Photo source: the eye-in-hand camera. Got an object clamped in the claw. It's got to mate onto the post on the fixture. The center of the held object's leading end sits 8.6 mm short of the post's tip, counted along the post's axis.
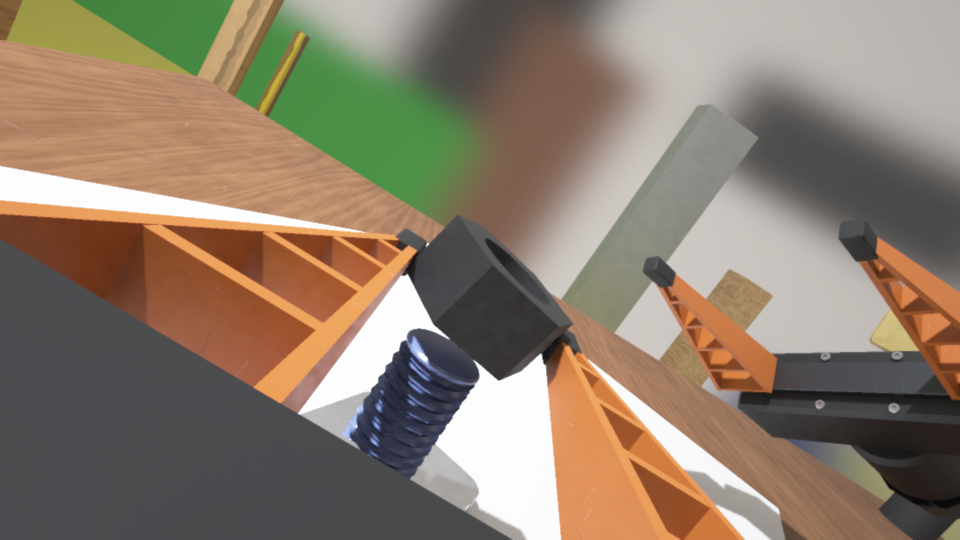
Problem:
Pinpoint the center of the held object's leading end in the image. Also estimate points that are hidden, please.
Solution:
x=464, y=322

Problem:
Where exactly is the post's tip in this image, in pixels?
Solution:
x=445, y=352

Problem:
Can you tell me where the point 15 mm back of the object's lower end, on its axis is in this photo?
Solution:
x=503, y=285

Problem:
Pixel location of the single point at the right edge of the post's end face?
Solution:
x=478, y=375

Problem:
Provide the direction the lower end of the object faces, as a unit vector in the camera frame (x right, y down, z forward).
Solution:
[-0.70, 0.69, 0.19]

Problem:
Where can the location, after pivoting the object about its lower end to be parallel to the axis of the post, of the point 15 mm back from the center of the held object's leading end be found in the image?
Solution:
x=494, y=277

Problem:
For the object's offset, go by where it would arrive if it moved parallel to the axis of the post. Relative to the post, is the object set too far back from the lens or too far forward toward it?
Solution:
Too far back from the lens, 5 mm.

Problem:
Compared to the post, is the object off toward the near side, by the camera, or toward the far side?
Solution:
Toward the far side, 5 mm.

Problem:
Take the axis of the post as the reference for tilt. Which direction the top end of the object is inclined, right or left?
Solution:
It is inclined to the right.

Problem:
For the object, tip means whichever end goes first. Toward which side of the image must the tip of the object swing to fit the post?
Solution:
Right
